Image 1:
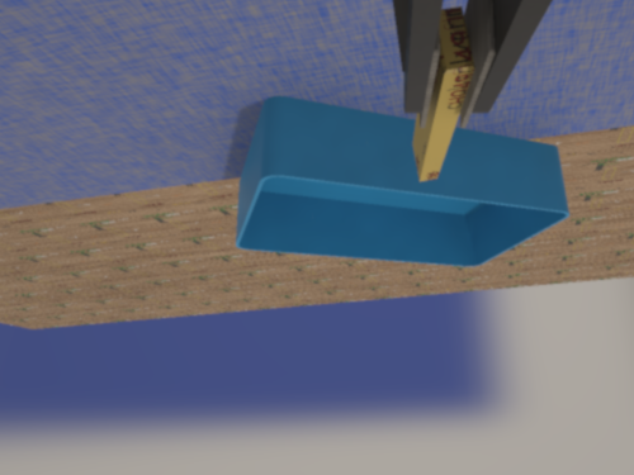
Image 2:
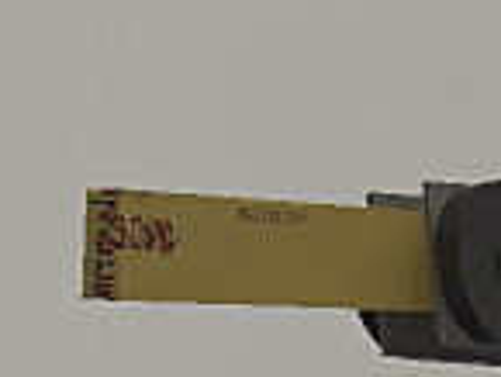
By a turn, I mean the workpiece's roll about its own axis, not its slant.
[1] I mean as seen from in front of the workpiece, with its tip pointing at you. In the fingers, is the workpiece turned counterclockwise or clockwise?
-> Clockwise
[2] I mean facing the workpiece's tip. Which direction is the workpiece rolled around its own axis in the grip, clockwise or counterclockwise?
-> Clockwise
